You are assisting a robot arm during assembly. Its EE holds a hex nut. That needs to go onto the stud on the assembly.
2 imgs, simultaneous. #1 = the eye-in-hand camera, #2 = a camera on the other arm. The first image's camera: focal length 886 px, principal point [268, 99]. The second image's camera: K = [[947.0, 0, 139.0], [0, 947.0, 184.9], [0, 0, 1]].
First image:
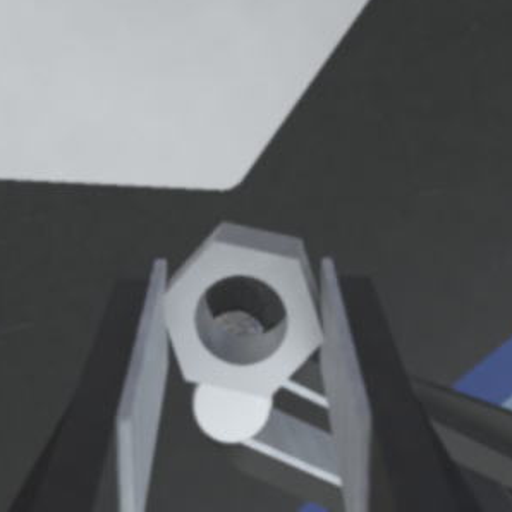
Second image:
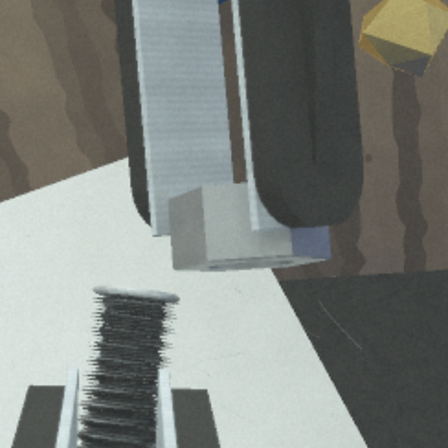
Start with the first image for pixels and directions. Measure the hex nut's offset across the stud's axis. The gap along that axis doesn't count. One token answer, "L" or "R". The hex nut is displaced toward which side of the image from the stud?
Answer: R
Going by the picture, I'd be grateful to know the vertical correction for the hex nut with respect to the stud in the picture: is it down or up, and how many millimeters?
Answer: Down, 17.1 mm
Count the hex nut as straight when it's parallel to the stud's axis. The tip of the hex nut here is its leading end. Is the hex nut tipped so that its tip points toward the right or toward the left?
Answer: Its tip points toward the right.
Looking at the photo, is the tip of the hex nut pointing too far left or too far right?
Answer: It's pointing too far right.
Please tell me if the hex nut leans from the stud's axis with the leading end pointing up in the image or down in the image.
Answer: up
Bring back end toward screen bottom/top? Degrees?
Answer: Toward screen top, 8°
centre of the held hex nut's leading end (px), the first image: [248, 294]
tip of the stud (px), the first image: [231, 404]
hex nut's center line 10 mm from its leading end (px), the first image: [241, 320]
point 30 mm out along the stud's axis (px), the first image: [228, 486]
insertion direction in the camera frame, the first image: [-0.03, 0.03, 1.00]
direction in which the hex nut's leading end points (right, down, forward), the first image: [0.07, -0.11, 0.99]
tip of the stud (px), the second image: [136, 290]
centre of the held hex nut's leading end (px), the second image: [251, 265]
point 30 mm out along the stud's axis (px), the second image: [162, 72]
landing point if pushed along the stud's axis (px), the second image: [247, 306]
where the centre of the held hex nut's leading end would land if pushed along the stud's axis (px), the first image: [248, 287]
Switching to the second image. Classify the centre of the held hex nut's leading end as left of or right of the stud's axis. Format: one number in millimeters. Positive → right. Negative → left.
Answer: 15.1
